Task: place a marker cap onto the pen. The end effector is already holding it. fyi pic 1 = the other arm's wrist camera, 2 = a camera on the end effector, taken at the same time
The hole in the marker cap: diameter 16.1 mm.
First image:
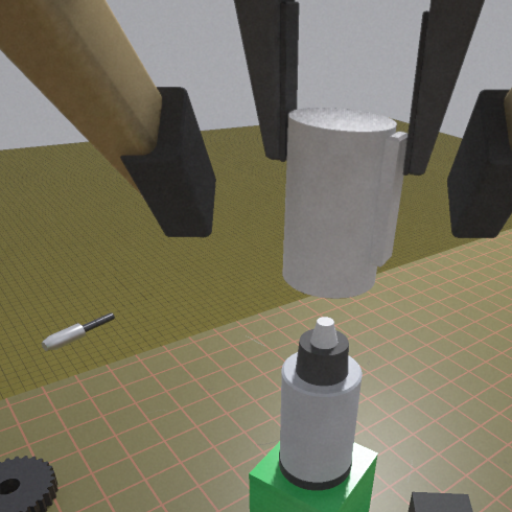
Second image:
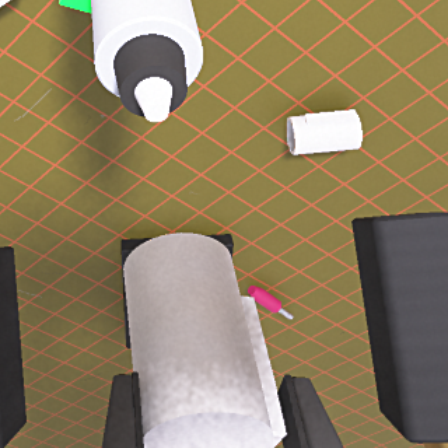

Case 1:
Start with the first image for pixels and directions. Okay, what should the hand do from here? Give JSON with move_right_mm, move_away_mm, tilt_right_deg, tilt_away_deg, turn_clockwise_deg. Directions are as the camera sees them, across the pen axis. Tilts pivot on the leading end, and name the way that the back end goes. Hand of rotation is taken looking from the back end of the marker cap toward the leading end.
{"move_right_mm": -0.1, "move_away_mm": 17.7, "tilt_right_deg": -1, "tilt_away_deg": 0, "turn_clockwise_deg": 0}
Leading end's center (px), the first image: x=329, y=276
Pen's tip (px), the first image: x=325, y=321
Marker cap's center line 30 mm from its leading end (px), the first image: x=341, y=130
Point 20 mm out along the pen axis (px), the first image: x=330, y=250
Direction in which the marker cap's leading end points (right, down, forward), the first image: [-0.08, 0.85, 0.51]
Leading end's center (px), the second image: x=177, y=266
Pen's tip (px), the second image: x=156, y=113
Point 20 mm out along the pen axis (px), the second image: x=168, y=192
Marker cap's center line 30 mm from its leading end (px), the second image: x=204, y=429
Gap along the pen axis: 22.0 mm
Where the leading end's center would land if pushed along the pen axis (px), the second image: x=164, y=177
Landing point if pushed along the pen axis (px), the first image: x=323, y=361
